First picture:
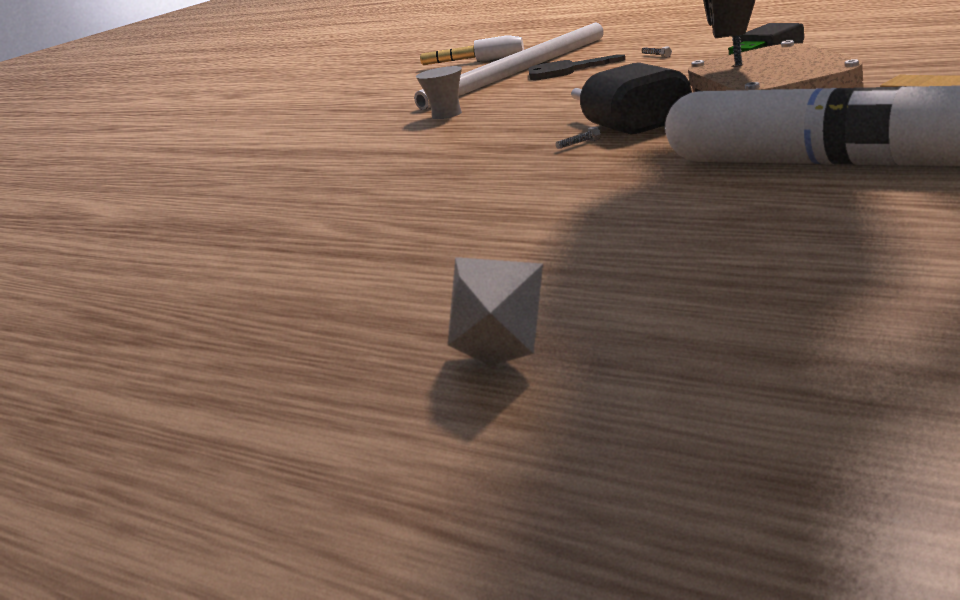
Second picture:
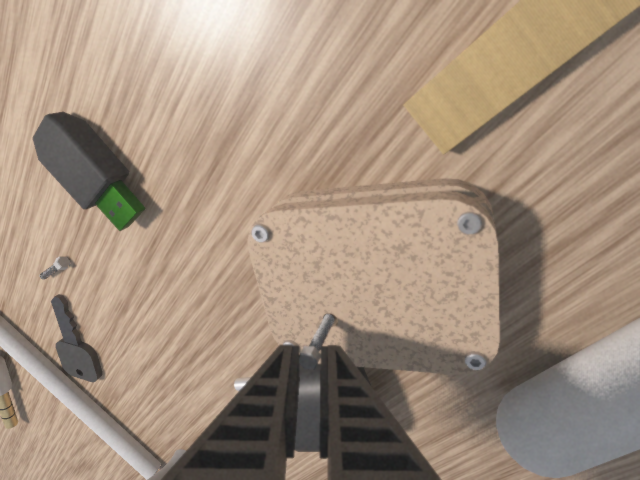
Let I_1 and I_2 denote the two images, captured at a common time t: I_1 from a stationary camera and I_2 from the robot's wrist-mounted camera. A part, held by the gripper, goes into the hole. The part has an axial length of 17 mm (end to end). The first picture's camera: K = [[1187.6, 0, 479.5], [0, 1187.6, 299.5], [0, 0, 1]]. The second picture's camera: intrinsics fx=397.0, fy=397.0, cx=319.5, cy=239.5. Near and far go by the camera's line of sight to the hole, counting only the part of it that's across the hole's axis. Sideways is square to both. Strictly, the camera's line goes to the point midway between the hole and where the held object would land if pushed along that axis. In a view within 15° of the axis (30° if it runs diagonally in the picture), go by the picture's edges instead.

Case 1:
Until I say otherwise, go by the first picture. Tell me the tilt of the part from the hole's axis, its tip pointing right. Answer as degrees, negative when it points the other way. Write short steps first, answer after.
Tip at (738, 64)
10 mm back along its center line: (736, 37)
If it were straight, that would be at (736, 37)
The difference has a component of 0.0 px left
At about 2.82 px/mm, that's 0.0 / 2.82 = 0.0 mm
Its tail end leans asin(0.0 / 10) = 0° that way
Answer: 0
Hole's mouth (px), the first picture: (737, 65)
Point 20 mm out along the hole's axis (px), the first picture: (732, 11)
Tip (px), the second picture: (329, 318)
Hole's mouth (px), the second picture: (330, 320)
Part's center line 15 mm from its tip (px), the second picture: (310, 355)
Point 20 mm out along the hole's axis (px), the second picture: (304, 371)
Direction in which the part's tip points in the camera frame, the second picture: [0.32, -0.41, 0.85]
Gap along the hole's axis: 0.1 mm
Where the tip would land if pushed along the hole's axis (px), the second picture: (329, 318)
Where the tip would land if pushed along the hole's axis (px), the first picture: (738, 65)
